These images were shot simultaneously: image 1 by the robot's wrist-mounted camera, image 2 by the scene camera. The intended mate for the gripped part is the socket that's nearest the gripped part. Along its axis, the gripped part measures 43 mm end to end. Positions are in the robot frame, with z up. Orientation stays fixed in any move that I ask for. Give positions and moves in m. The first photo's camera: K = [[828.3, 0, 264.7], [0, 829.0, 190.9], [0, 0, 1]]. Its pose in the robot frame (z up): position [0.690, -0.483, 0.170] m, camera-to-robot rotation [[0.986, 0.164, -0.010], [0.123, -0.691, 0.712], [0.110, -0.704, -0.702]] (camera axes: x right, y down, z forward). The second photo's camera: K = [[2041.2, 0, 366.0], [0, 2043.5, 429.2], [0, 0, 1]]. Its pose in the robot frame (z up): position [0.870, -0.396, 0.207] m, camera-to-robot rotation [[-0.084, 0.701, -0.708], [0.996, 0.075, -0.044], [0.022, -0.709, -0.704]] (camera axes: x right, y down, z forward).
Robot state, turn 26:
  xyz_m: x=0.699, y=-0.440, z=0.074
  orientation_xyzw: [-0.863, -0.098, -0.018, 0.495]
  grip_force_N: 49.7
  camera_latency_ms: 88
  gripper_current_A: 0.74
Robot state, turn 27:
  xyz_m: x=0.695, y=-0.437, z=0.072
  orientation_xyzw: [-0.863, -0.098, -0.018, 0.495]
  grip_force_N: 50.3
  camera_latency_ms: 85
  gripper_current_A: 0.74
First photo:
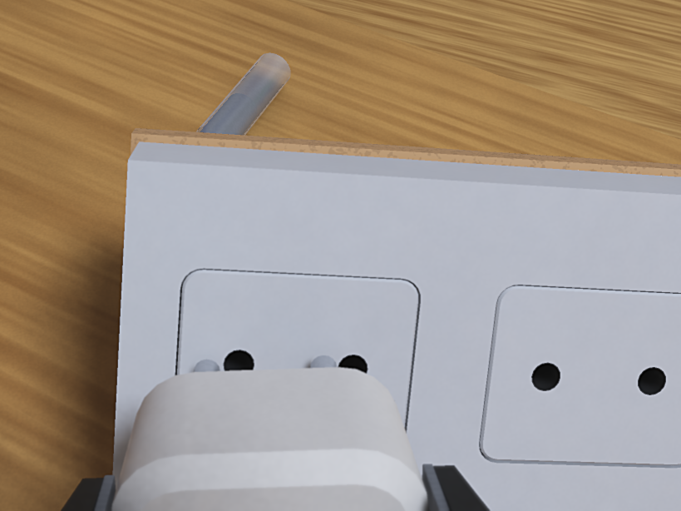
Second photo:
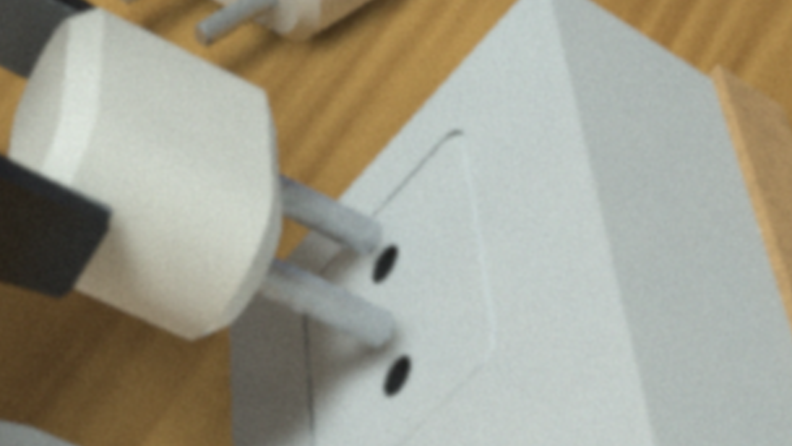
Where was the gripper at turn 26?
x=0.699, y=-0.440, z=0.074
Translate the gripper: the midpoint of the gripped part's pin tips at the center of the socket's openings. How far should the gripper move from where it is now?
x=0.005, y=0.002, z=-0.001
